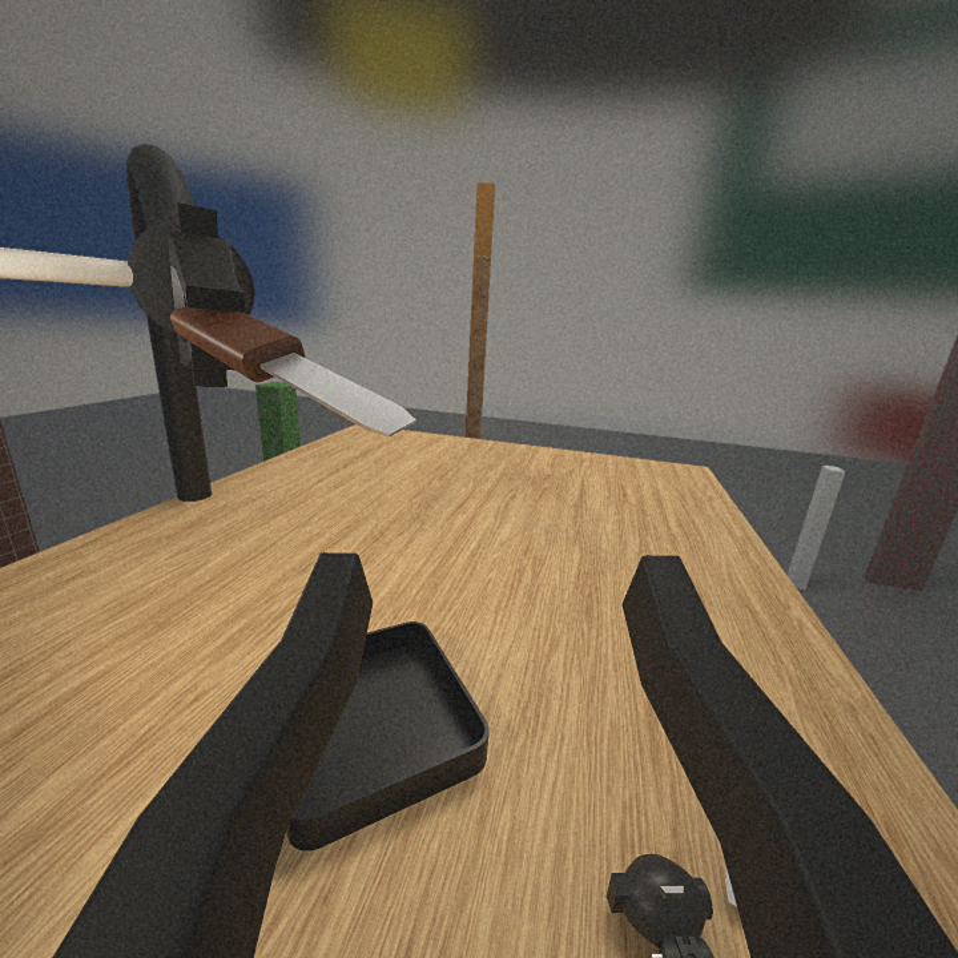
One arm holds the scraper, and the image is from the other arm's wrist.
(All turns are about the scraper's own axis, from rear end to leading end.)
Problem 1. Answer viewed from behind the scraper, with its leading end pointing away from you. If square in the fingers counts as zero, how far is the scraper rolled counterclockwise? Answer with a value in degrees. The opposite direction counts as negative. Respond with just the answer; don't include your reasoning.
-18

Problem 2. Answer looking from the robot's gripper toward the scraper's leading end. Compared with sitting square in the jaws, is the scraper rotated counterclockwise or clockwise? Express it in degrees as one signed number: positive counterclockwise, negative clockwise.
-18

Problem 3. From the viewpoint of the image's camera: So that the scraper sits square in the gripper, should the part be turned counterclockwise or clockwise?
Clockwise

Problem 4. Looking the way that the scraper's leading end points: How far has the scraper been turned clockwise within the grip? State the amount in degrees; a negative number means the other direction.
18
